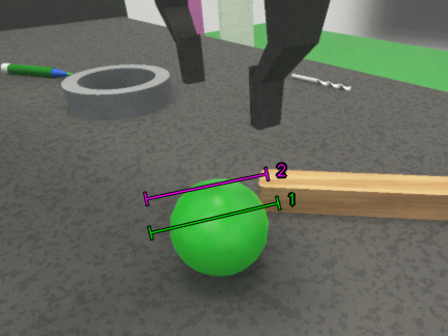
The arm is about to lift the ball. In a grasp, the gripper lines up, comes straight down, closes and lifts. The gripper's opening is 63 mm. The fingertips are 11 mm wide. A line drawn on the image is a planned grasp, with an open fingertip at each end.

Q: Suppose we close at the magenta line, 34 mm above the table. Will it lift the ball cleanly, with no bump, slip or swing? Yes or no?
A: No
